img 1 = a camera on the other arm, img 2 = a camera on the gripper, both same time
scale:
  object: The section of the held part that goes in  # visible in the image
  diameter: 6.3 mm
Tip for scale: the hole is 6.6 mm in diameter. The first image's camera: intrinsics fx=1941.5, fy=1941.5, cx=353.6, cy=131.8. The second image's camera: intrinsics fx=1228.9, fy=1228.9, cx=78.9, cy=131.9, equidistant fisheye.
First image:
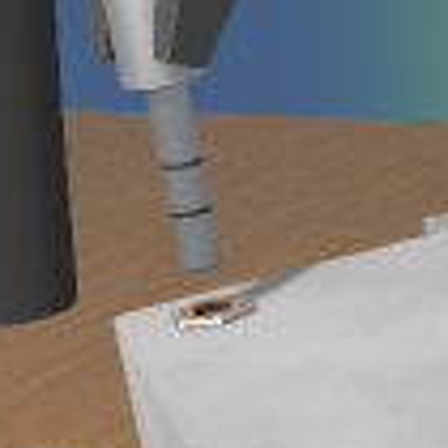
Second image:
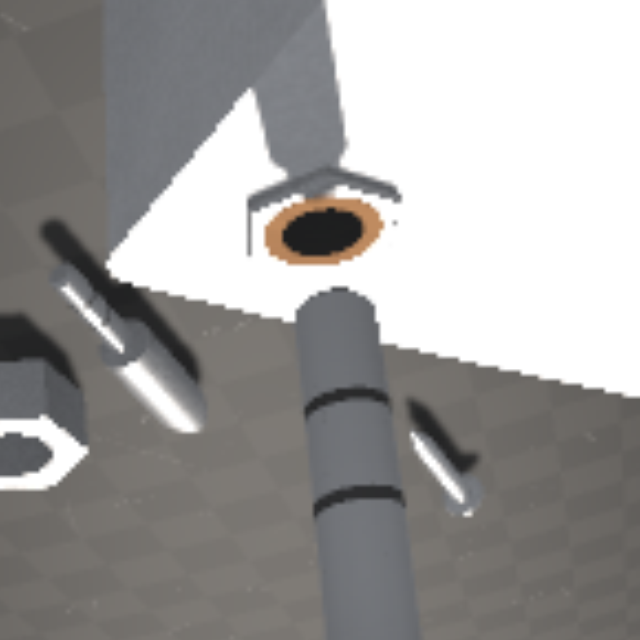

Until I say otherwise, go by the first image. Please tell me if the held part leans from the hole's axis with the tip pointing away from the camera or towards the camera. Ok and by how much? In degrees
0°
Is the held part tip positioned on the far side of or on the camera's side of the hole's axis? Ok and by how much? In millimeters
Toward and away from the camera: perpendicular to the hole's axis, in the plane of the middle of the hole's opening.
camera's side, 0.1 mm
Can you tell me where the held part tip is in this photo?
(203, 268)
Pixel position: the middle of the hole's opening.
(212, 307)
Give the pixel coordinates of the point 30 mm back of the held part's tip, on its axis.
(164, 79)
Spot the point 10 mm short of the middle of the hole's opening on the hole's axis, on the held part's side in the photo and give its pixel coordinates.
(199, 246)
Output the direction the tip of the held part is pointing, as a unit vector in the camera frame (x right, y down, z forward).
[0.18, 0.96, 0.21]
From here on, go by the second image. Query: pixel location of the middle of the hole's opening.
(323, 232)
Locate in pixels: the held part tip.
(333, 302)
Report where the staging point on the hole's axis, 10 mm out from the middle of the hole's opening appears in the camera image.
(338, 342)
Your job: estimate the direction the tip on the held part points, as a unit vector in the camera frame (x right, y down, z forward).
[0.00, -0.77, 0.64]
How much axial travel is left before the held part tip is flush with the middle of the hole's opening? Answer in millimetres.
6.5 mm
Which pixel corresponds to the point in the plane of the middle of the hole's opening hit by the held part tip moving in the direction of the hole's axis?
(323, 233)
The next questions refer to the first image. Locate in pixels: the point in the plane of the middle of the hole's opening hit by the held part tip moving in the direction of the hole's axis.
(211, 307)
